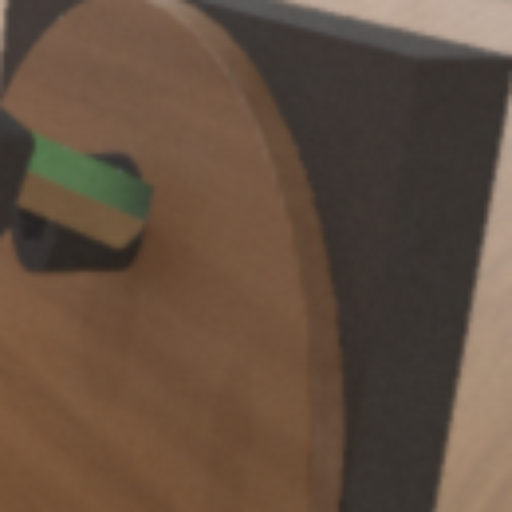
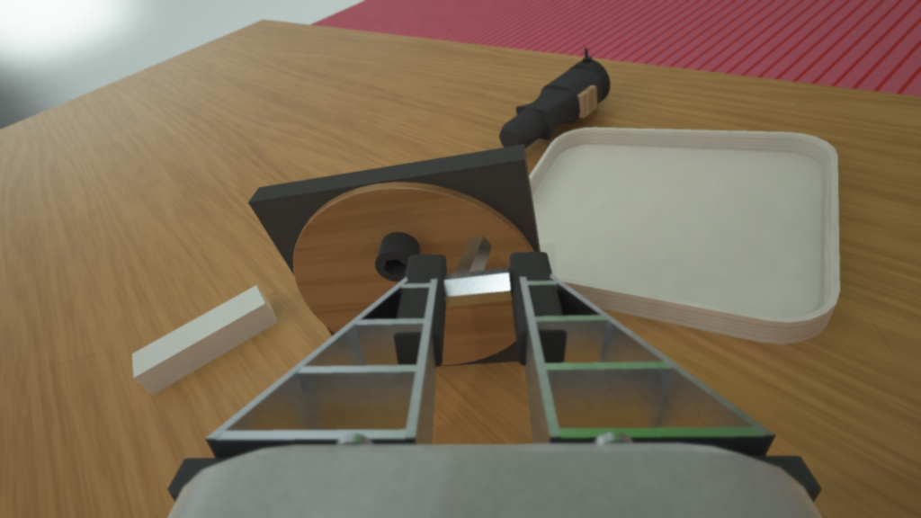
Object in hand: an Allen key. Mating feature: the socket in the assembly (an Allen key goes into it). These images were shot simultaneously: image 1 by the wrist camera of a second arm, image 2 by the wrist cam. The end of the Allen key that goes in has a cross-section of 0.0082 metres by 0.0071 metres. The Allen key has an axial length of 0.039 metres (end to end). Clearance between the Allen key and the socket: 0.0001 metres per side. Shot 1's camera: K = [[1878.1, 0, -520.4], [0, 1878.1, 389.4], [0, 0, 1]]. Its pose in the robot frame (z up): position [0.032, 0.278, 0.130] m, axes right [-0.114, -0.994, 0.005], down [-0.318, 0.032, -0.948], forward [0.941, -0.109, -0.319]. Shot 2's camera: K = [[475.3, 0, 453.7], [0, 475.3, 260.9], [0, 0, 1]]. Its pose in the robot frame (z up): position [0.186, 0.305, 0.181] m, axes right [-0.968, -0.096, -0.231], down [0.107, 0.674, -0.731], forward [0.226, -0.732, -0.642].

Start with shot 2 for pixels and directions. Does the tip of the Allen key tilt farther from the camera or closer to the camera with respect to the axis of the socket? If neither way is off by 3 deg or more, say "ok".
Farther
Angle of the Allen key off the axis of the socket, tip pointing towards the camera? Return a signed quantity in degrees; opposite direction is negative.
-21.8
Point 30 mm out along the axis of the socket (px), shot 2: (376,335)
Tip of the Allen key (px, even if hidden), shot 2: (479,246)
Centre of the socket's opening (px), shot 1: (32,214)
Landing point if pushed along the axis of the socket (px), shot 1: (159,214)
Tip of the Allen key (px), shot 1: (132,214)
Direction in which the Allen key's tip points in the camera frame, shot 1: [0.91, 0.34, 0.23]
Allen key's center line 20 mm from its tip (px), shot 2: (470,268)
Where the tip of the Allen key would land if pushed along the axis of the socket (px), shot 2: (479,240)
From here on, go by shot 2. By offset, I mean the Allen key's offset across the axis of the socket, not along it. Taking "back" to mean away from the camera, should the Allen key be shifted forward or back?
back
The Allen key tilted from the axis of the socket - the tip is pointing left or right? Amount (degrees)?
8.3 deg right
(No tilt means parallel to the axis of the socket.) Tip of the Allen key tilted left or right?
Right
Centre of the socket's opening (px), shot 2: (395,267)
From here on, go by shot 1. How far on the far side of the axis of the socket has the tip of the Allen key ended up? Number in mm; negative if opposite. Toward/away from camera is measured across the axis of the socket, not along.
-32.3
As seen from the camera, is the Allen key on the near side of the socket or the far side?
near
